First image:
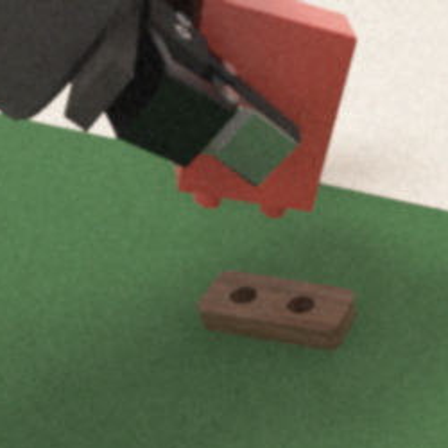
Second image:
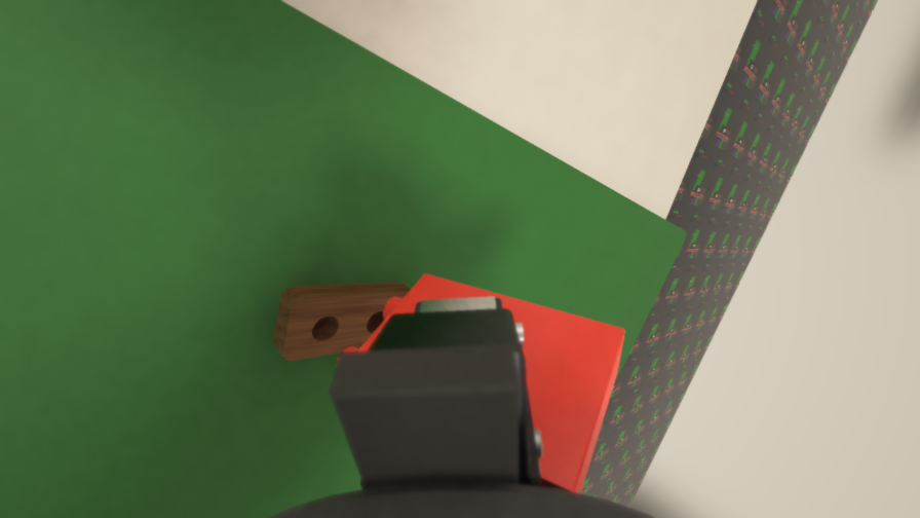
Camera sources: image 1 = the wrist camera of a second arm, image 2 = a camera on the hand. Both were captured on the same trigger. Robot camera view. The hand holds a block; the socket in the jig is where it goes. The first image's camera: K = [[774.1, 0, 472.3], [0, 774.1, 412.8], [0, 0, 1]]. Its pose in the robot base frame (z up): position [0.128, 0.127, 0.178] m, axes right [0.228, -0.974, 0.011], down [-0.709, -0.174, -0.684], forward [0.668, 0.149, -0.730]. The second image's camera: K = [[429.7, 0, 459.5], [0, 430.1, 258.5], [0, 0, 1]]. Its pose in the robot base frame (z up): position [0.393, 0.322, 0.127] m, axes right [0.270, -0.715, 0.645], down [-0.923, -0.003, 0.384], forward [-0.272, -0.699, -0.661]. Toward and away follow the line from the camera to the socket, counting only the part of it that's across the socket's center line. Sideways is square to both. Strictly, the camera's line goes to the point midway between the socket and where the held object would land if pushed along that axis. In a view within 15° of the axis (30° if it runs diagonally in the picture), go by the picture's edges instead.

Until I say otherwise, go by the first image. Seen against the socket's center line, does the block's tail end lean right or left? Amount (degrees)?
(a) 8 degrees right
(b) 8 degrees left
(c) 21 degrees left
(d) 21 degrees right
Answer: d

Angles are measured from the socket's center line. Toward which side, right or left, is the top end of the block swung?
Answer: right

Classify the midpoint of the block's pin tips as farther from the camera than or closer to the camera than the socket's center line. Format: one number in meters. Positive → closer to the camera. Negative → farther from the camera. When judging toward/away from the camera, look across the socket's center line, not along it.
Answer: -0.0177

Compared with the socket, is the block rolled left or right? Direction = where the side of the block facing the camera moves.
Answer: right

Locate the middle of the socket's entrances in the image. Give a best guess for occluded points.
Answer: x=272, y=300

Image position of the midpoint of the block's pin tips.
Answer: x=240, y=207

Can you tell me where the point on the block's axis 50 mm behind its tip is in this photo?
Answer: x=269, y=61

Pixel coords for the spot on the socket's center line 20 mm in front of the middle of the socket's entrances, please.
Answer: x=261, y=251

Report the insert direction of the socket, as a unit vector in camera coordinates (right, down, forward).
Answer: [-0.01, 0.68, 0.73]

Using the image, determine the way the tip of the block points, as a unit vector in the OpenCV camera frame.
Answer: [-0.36, 0.69, 0.63]

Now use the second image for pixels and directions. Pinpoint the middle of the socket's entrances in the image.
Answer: x=353, y=325

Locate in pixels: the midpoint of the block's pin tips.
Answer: x=369, y=333

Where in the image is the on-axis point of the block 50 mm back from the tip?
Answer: x=532, y=394

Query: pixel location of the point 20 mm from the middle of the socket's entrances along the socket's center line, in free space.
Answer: x=382, y=355

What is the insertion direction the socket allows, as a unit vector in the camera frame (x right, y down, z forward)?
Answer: [-0.64, -0.38, 0.66]

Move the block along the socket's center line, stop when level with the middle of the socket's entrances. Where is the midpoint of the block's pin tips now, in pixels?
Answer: x=329, y=293

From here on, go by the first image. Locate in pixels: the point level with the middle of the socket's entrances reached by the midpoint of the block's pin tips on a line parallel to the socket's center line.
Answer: x=255, y=272
